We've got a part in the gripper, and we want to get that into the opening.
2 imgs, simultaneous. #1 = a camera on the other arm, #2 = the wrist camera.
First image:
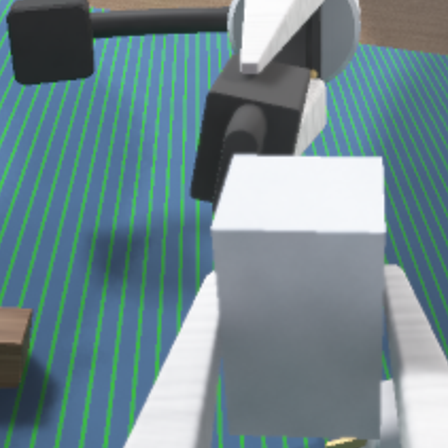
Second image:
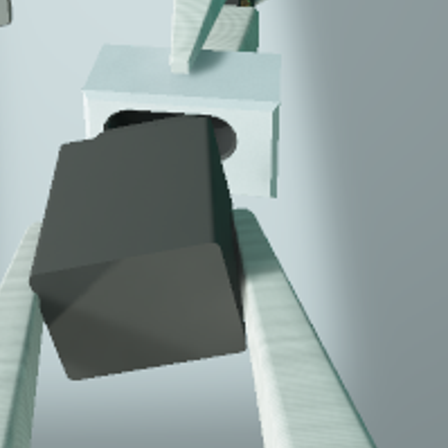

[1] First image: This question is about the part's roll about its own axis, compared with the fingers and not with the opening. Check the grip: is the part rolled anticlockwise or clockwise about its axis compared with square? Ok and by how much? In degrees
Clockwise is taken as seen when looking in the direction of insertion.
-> anticlockwise, 12 degrees
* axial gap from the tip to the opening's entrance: 2.3 cm
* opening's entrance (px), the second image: (169, 136)
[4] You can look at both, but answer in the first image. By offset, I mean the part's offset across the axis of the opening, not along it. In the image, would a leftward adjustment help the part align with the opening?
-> No
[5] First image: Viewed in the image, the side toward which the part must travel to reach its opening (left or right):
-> Right
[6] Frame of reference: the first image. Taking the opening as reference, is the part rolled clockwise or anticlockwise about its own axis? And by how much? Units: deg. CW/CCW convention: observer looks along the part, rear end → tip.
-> anticlockwise, 12 degrees
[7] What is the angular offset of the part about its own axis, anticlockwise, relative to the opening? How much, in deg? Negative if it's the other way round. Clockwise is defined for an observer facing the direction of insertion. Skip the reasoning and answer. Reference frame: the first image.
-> 12
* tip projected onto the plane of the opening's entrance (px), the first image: (217, 237)
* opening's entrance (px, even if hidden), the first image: (294, 241)
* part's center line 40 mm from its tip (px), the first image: (258, 118)
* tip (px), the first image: (234, 178)
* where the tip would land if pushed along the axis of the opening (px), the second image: (165, 81)
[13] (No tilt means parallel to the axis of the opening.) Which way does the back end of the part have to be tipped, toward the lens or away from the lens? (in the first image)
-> Toward the lens
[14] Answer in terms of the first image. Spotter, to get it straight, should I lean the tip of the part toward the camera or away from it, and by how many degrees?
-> Away from the camera, 8°
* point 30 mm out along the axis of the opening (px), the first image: (304, 165)
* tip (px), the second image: (150, 137)
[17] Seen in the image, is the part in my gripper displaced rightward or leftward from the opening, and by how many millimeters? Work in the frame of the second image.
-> Leftward, 5 mm
